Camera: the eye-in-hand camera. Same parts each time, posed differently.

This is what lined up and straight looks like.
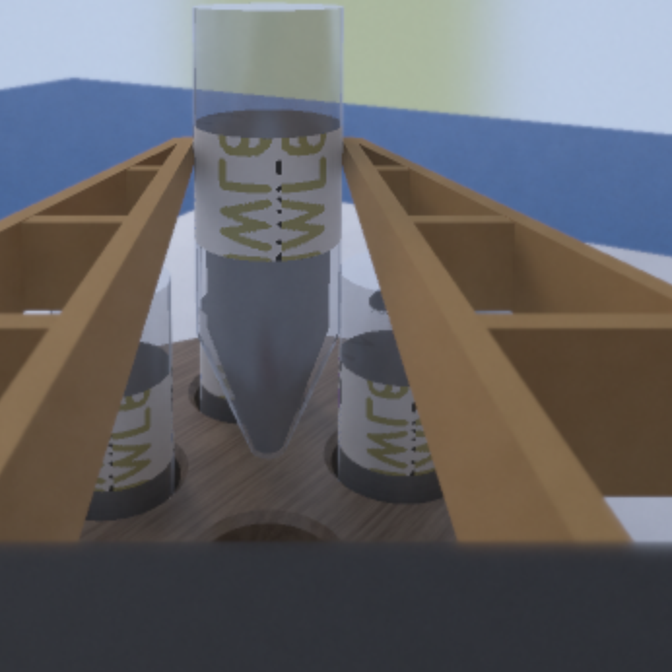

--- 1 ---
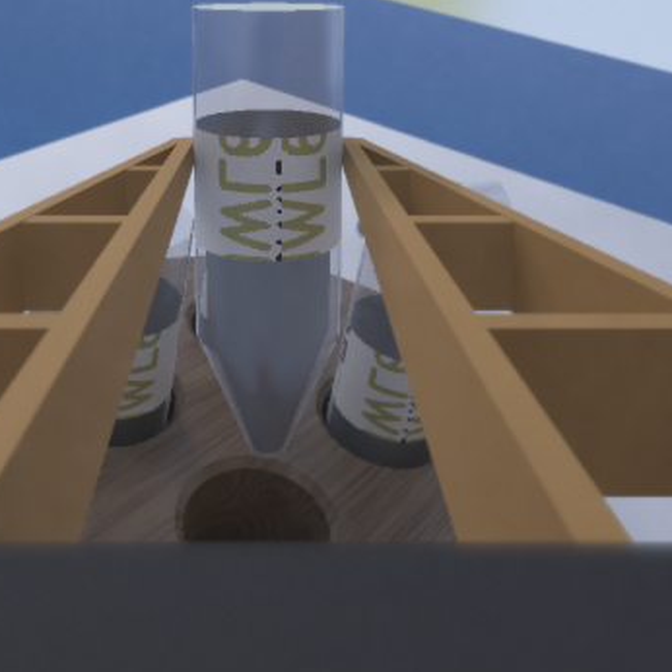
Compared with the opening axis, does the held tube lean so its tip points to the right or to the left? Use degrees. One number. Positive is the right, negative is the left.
10

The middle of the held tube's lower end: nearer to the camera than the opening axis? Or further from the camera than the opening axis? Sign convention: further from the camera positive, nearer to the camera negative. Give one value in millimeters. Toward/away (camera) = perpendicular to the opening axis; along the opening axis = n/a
-3

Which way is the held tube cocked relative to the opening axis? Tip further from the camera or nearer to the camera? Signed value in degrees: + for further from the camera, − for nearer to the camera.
-8

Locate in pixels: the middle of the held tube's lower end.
(268, 448)

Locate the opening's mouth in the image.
(258, 519)

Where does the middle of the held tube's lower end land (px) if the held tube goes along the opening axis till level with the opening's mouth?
(252, 530)

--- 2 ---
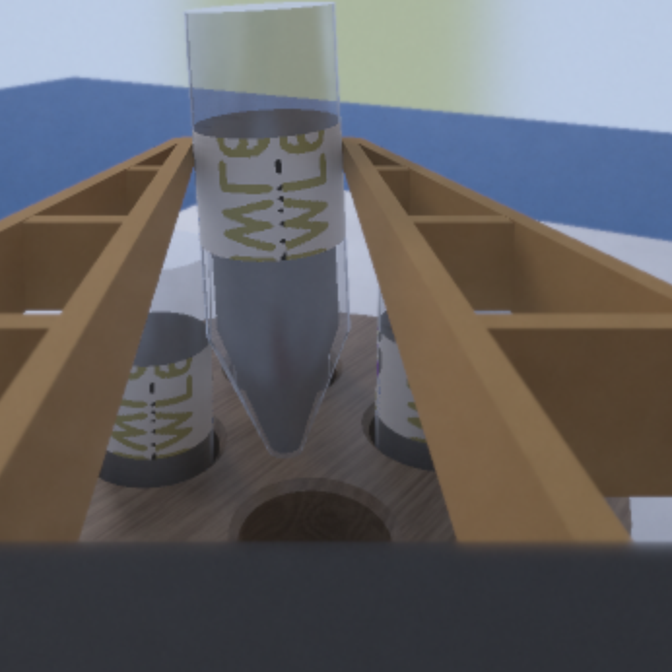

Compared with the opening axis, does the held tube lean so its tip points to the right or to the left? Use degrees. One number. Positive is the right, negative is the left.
3

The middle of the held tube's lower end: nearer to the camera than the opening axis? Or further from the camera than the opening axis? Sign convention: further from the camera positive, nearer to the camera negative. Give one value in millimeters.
-1

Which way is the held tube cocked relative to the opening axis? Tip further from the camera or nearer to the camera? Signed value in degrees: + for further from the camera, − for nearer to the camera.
0

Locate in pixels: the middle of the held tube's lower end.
(285, 447)

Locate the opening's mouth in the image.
(315, 533)

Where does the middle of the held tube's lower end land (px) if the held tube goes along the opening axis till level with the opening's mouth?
(285, 536)

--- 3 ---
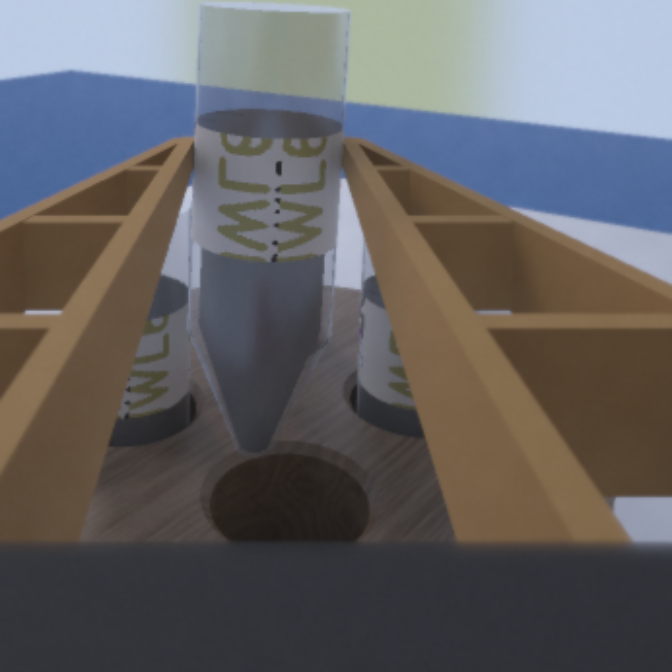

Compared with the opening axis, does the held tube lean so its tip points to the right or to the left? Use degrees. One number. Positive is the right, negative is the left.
-1

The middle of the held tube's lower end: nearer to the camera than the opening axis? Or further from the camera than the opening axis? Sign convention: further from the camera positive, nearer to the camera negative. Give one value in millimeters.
2

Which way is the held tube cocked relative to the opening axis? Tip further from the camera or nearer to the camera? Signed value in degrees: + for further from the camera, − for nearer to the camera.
0

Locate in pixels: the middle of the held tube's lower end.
(253, 447)

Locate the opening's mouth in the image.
(289, 493)

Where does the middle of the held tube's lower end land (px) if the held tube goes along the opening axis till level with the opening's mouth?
(252, 484)

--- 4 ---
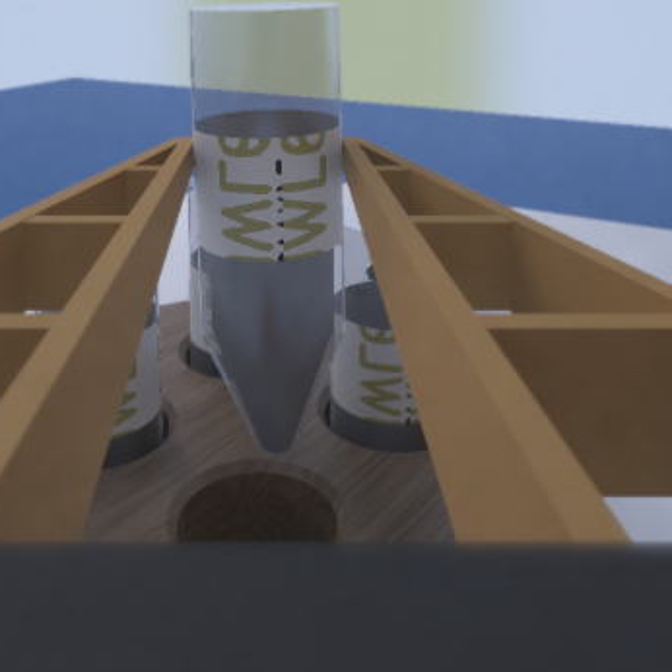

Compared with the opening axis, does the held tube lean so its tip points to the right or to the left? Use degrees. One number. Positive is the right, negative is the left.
1

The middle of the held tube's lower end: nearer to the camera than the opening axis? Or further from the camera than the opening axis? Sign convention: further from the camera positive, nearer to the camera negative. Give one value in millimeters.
4

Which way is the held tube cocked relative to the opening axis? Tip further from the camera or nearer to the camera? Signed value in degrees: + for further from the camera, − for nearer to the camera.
0

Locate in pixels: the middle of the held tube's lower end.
(276, 447)

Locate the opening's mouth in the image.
(257, 514)

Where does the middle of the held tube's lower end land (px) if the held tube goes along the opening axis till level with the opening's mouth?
(277, 500)

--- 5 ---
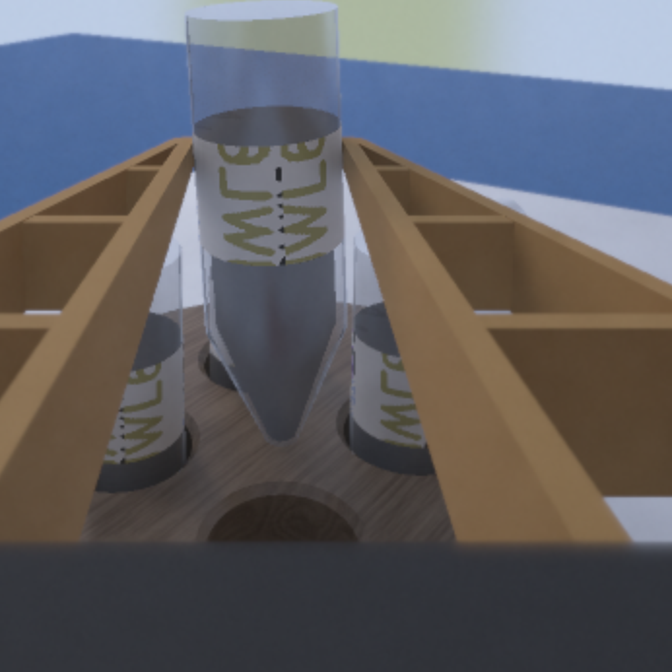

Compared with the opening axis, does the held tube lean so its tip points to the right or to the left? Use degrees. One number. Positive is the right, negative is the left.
3

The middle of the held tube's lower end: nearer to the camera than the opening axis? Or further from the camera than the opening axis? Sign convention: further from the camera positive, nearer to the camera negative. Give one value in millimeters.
6

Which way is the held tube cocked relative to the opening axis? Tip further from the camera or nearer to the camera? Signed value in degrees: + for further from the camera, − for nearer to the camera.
1

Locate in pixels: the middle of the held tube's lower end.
(281, 435)

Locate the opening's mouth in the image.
(282, 542)

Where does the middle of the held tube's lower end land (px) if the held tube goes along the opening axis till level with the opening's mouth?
(281, 519)

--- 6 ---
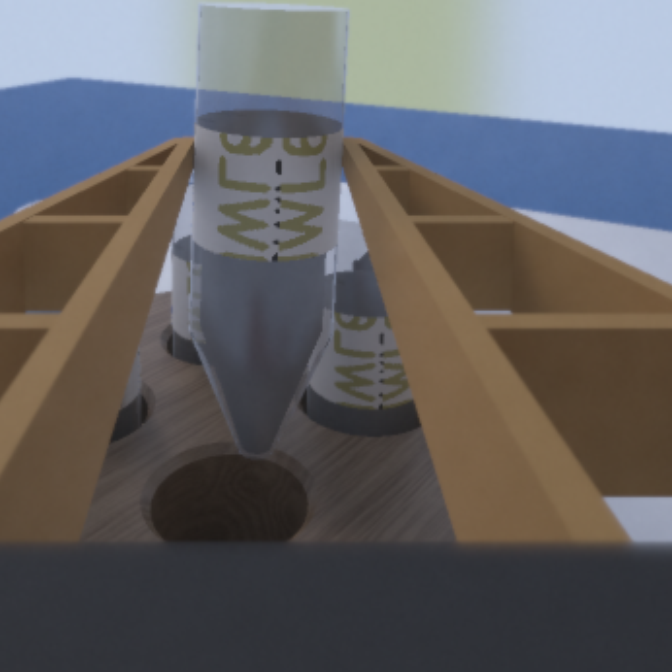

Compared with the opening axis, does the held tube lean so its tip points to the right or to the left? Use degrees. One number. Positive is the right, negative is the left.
-2

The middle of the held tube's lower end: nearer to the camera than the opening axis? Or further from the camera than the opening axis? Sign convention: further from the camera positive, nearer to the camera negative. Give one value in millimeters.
0

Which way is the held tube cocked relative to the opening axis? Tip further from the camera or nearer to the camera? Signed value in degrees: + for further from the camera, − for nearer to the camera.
0

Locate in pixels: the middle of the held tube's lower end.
(256, 448)

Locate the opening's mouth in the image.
(229, 493)

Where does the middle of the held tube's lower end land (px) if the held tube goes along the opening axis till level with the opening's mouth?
(256, 493)

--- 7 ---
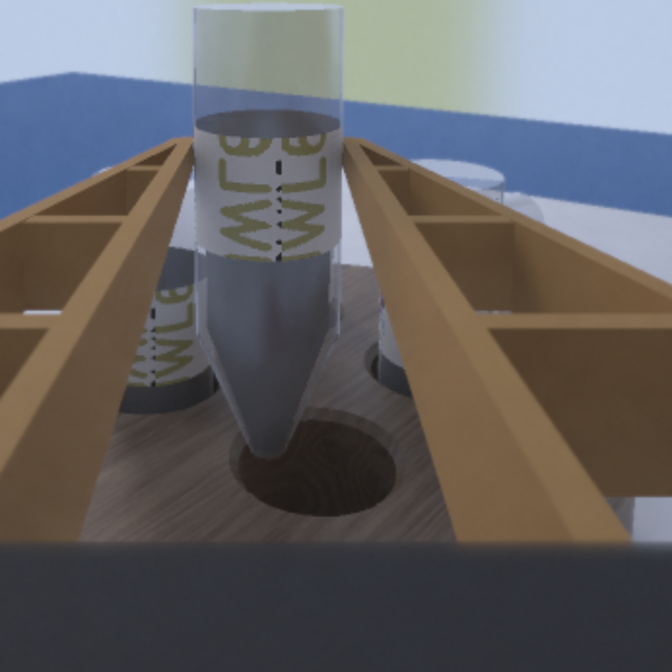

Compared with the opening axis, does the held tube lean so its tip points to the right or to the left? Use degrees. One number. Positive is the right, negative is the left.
1

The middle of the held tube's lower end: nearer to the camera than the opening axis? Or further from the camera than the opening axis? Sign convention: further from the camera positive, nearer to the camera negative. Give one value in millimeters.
-1

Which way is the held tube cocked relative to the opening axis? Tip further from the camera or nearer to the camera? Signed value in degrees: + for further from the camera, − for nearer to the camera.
0

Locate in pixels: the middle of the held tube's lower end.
(268, 448)

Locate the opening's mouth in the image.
(317, 455)

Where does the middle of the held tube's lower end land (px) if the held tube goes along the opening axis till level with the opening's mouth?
(267, 456)
